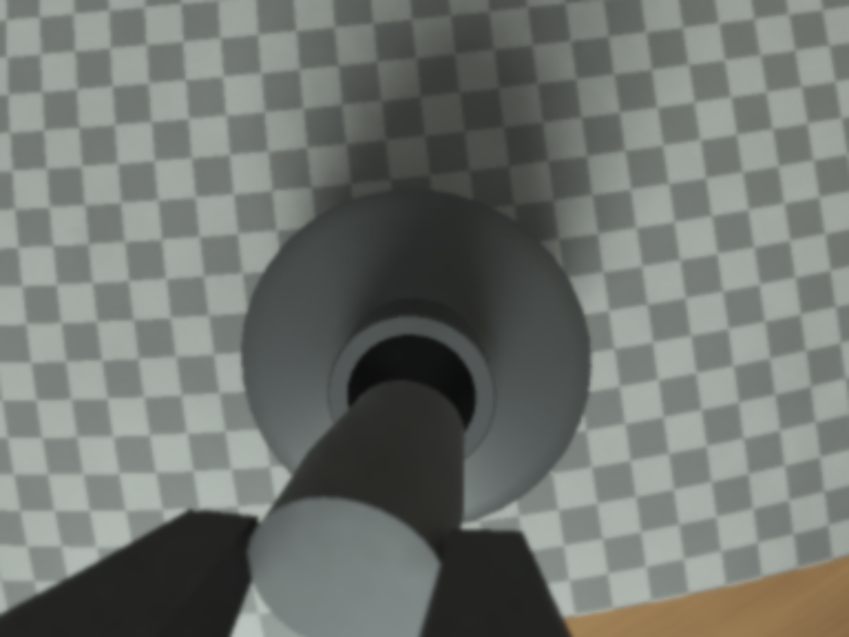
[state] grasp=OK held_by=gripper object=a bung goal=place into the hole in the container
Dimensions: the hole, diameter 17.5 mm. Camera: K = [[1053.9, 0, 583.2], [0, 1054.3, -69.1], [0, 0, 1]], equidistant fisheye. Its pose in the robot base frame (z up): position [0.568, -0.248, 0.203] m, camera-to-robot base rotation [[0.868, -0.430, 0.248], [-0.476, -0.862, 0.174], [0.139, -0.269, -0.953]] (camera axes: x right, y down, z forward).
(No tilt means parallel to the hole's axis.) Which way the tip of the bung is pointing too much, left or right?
It points too much to the right.
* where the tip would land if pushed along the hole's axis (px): (411, 397)

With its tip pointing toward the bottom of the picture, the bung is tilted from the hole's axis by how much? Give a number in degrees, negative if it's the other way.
-18
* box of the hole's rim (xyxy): [347, 334, 476, 458]
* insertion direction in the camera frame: [-0.14, 0.27, 0.95]

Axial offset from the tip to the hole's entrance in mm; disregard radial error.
Hard to tell when looking along the axis: probably 11 to 26 mm. A look from the side would settle it.
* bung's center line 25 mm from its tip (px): (356, 554)

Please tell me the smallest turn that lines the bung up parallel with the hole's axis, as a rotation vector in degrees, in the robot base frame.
[-11, 17, 0]
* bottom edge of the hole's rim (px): (411, 458)

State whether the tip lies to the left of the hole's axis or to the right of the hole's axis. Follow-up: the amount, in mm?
0 mm
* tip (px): (407, 431)

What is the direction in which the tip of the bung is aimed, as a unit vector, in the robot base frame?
[0.29, 0.18, -0.94]
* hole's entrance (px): (411, 396)

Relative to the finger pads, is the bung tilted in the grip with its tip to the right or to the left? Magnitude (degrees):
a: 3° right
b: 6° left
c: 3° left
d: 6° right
a
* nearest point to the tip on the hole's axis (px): (407, 430)
